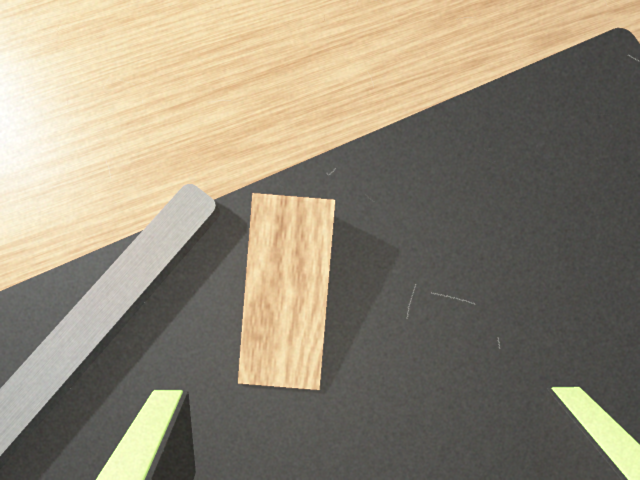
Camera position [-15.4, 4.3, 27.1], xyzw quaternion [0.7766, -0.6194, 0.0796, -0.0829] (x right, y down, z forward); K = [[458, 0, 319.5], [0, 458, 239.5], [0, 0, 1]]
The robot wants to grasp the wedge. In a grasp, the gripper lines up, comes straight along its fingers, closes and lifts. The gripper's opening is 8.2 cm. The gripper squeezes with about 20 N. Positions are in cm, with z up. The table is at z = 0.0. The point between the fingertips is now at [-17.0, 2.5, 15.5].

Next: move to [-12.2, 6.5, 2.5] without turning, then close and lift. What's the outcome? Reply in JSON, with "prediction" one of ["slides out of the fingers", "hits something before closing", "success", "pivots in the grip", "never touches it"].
{"prediction": "never touches it"}

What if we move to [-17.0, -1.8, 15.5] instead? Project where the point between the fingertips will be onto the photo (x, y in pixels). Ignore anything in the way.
[546, 473]

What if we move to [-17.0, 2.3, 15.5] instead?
[375, 433]

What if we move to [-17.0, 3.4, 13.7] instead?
[327, 411]

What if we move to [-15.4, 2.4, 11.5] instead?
[364, 359]

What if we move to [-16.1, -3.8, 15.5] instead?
[636, 453]

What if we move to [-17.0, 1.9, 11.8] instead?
[371, 414]

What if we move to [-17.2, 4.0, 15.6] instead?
[304, 426]
